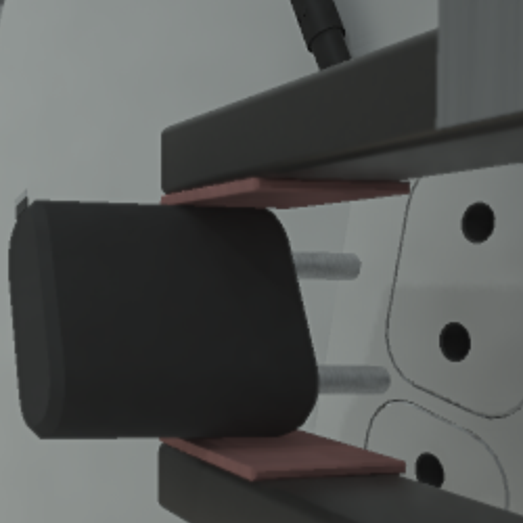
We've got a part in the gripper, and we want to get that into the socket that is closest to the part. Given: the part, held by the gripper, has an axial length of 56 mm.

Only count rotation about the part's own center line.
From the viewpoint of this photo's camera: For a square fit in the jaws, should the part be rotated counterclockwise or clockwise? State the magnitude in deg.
23° clockwise
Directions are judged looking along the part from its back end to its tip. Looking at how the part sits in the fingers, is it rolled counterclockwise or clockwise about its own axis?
Counterclockwise
